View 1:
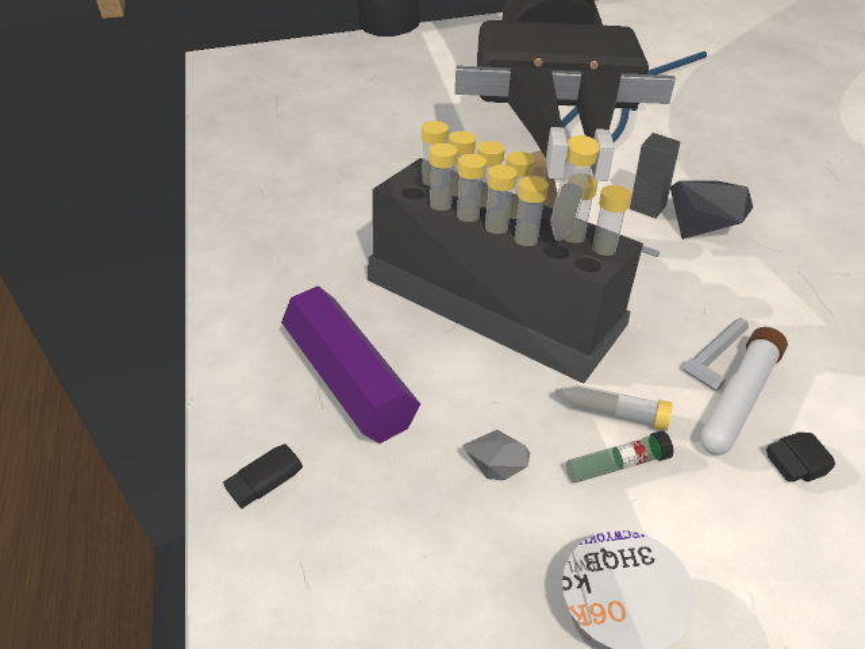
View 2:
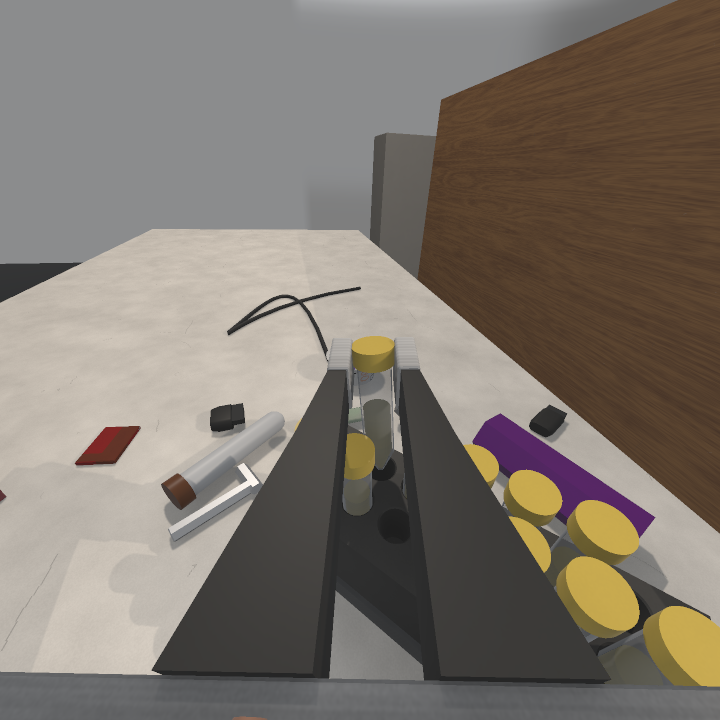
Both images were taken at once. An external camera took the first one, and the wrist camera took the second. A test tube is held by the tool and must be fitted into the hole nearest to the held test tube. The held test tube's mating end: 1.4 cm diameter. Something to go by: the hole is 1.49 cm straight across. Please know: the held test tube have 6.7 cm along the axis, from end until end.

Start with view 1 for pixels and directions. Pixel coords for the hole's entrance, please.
[556, 250]
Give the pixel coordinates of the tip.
[558, 239]
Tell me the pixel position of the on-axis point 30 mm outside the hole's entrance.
[564, 207]
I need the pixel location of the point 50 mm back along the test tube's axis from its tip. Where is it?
[576, 171]
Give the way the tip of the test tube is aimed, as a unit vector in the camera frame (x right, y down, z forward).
[-0.08, 0.65, 0.76]
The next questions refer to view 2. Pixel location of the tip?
[380, 467]
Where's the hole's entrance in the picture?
[381, 467]
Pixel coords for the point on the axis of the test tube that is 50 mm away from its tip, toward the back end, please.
[375, 381]
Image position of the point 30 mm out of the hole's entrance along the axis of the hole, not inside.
[381, 428]
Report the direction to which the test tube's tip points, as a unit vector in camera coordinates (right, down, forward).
[0.07, 0.87, 0.49]
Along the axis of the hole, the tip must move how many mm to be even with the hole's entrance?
5.4 mm
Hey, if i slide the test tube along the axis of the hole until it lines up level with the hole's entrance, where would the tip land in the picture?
[380, 473]
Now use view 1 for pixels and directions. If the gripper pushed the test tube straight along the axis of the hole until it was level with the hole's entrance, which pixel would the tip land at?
[556, 247]
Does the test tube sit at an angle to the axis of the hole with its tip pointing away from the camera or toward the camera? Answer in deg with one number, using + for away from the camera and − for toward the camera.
8
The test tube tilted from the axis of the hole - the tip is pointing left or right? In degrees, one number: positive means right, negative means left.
-4
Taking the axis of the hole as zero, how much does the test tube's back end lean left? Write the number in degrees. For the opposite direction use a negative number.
-4
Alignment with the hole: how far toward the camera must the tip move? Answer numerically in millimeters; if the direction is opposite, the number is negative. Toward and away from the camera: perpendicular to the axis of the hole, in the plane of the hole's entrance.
3.7
